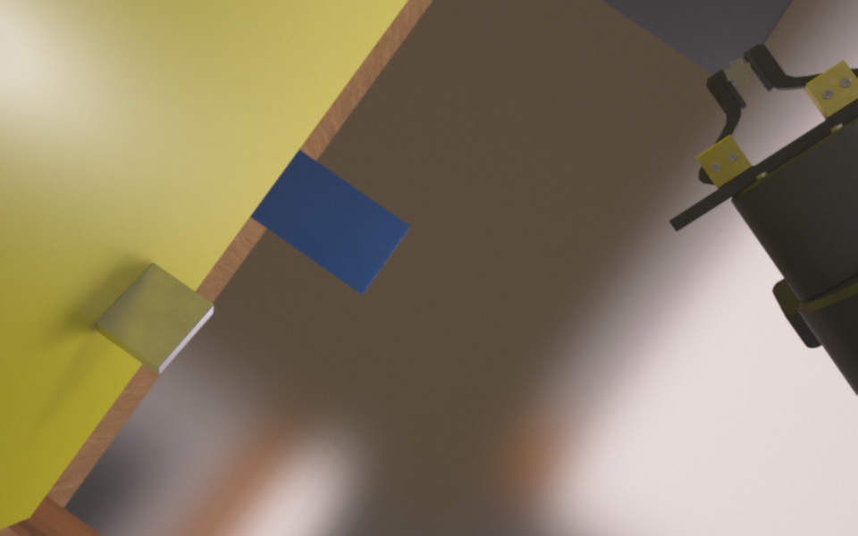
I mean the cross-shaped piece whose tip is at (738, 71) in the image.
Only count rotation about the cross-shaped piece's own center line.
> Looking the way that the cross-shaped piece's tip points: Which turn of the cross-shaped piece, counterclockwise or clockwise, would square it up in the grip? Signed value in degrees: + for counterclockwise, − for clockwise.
-17
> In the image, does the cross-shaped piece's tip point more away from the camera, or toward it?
toward
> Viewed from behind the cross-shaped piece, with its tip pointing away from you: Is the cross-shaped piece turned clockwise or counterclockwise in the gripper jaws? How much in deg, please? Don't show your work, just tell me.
17° counterclockwise
